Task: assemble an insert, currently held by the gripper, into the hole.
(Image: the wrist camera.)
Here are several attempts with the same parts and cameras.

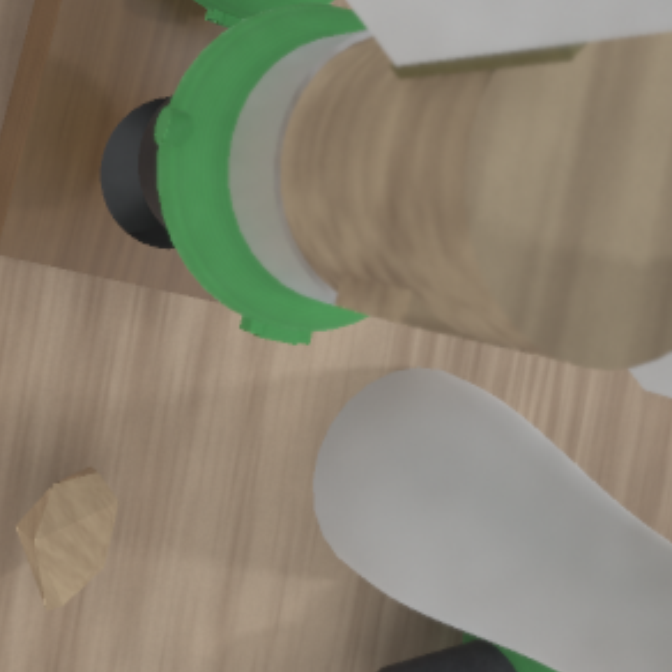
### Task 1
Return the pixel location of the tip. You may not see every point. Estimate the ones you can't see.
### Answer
(212,163)

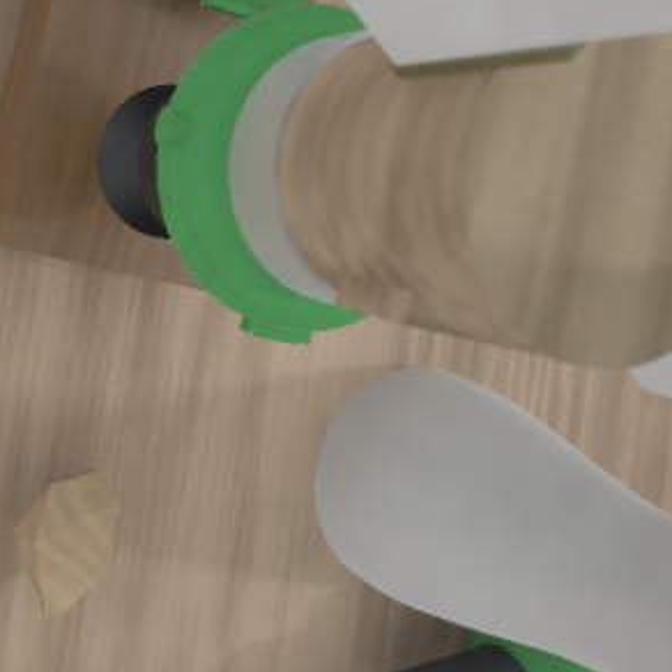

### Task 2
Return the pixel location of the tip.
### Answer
(212,163)

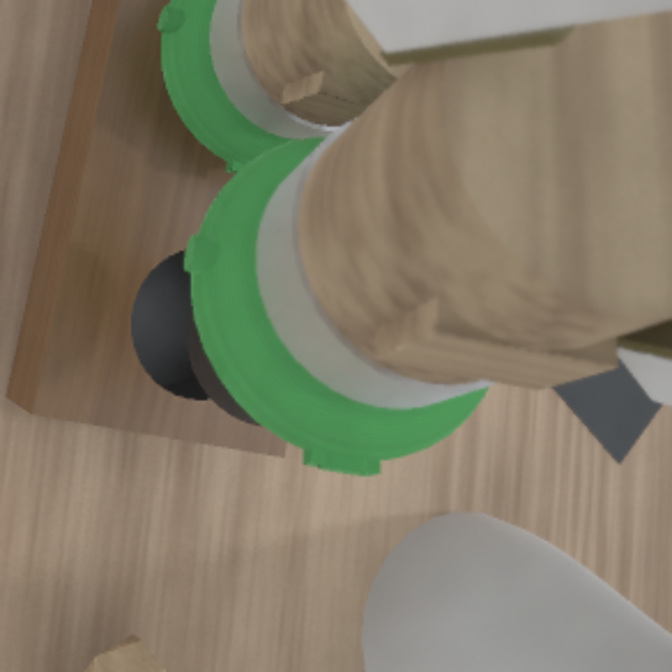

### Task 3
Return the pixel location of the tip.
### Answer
(264,344)

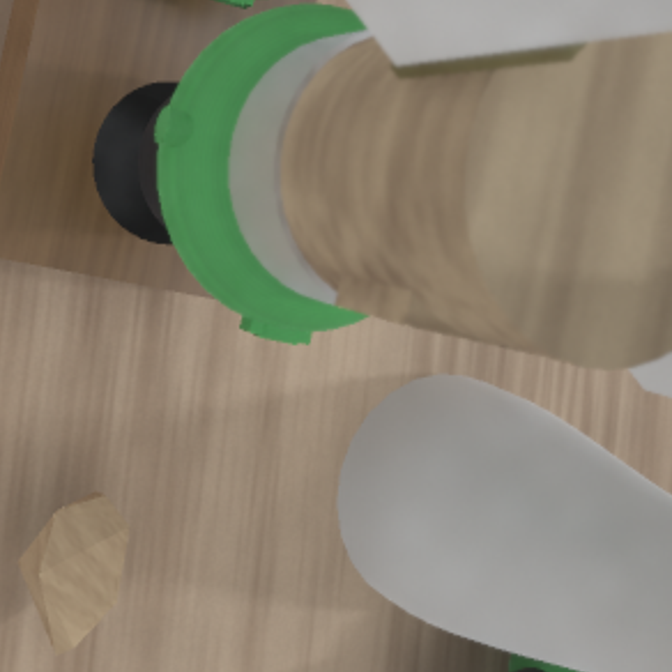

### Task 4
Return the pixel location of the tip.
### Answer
(212,163)

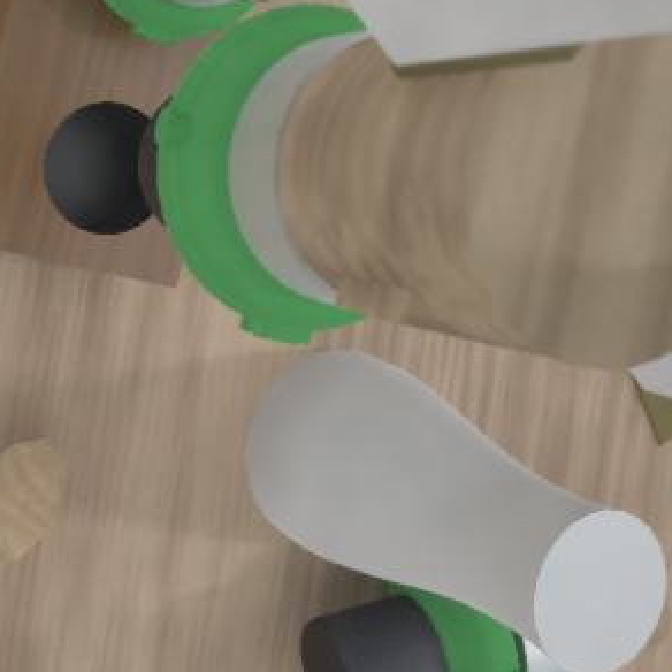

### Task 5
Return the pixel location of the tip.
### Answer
(212,163)

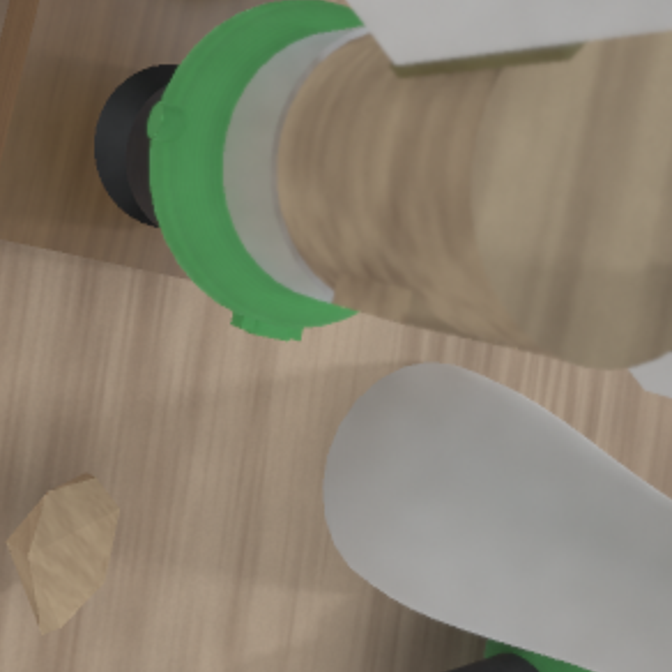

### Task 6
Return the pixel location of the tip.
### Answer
(200,158)

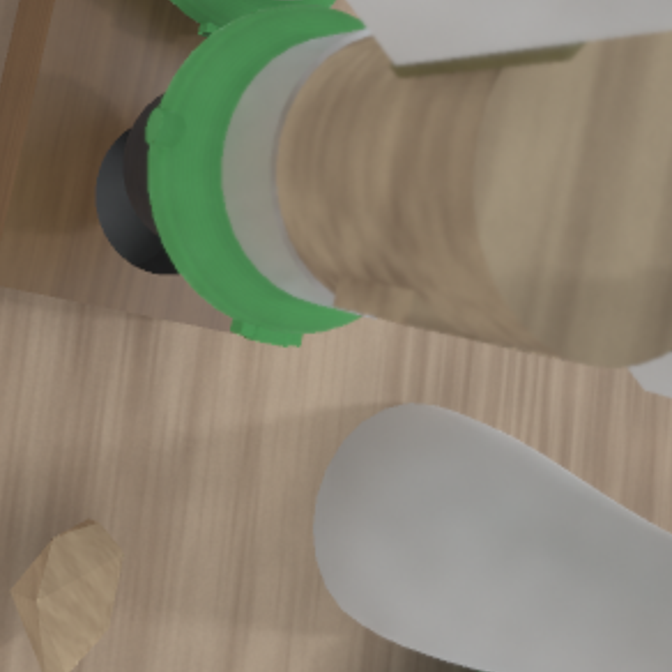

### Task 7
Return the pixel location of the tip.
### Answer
(197,166)

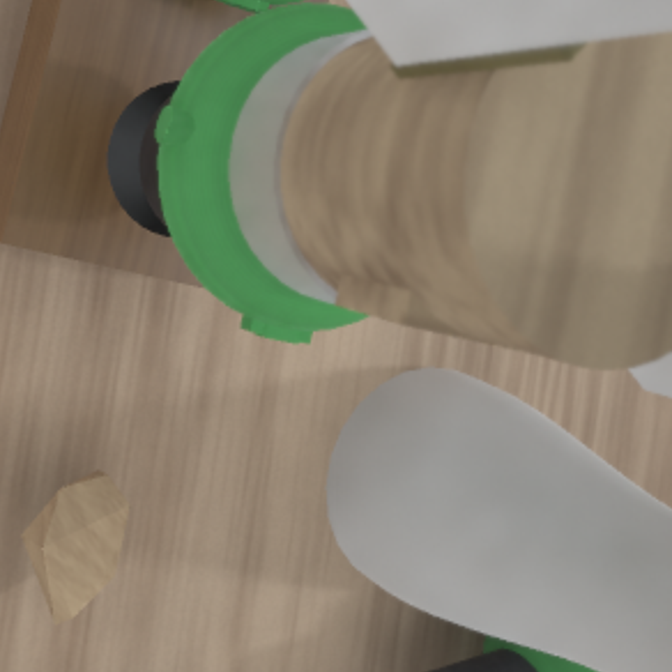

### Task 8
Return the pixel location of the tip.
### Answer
(213,162)
